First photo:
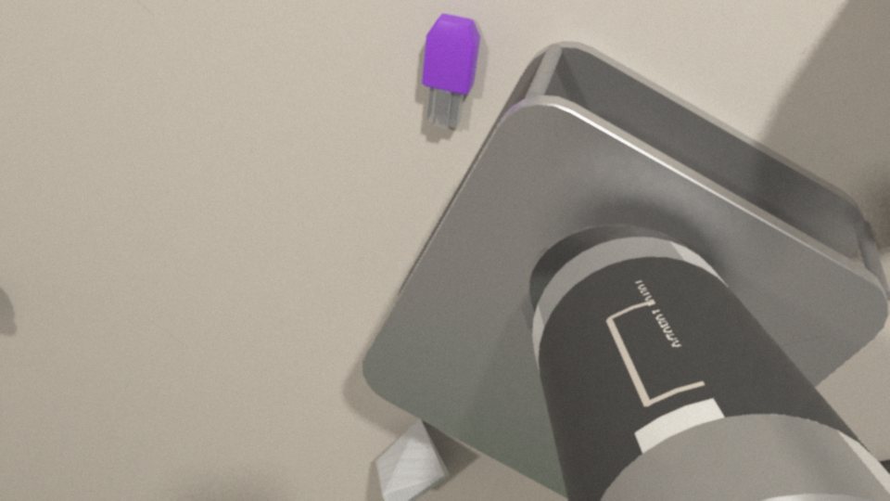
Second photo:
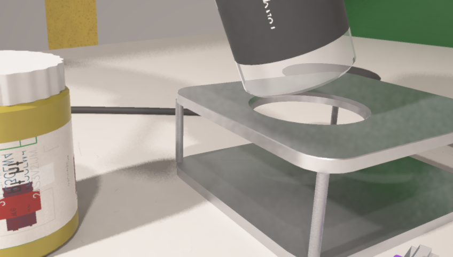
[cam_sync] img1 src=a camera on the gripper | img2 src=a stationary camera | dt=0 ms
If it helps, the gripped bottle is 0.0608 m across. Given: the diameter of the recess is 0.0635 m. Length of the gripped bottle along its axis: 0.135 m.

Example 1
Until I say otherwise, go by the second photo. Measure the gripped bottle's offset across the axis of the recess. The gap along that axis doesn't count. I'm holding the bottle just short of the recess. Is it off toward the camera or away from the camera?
It's off toward the camera.
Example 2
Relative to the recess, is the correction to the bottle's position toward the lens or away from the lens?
Away from the lens
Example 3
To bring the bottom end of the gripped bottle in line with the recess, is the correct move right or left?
right
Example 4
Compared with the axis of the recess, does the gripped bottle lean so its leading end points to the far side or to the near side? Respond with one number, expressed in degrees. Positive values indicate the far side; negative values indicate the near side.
+9
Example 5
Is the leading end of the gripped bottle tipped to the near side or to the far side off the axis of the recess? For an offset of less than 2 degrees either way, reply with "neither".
far side
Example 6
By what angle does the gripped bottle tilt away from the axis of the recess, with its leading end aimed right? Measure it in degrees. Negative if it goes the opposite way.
+19
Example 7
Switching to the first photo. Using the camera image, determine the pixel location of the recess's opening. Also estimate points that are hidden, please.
(619, 309)
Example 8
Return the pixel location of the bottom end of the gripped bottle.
(629, 327)
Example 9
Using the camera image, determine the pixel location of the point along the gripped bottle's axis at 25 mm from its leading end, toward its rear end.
(649, 366)
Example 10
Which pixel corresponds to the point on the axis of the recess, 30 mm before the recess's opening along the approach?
(610, 369)
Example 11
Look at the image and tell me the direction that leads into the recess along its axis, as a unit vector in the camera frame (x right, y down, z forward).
[0.26, -0.55, 0.79]
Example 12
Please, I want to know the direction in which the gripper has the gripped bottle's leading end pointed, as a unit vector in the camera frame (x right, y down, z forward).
[0.00, -0.35, 0.94]
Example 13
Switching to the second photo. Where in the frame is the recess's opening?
(308, 105)
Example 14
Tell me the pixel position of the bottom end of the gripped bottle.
(299, 73)
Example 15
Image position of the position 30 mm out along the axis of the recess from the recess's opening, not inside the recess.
(313, 52)
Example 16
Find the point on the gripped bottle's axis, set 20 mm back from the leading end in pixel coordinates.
(289, 38)
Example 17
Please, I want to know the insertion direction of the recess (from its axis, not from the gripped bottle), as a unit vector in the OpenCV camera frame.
[-0.04, 0.95, 0.31]
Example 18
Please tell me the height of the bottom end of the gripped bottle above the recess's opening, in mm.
18.9 mm
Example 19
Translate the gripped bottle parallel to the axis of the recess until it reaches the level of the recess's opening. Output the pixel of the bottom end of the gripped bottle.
(296, 107)
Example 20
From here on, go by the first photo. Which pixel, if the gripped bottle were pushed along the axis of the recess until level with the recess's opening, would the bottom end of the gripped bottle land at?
(634, 290)
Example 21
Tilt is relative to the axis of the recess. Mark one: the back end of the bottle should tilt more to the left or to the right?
left
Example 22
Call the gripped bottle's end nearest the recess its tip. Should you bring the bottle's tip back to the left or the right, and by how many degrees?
The right, 15°
